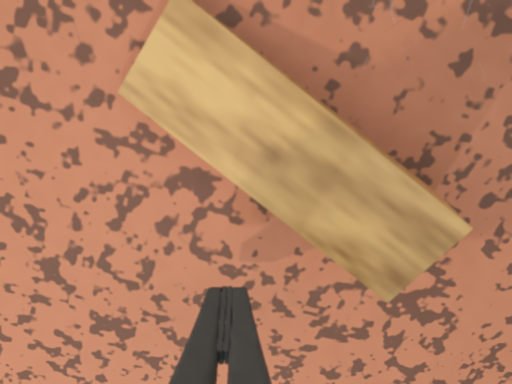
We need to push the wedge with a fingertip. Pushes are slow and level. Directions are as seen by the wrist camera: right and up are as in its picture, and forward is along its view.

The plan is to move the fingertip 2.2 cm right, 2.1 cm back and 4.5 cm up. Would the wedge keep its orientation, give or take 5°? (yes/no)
no

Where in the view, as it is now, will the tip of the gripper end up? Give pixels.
(296, 163)
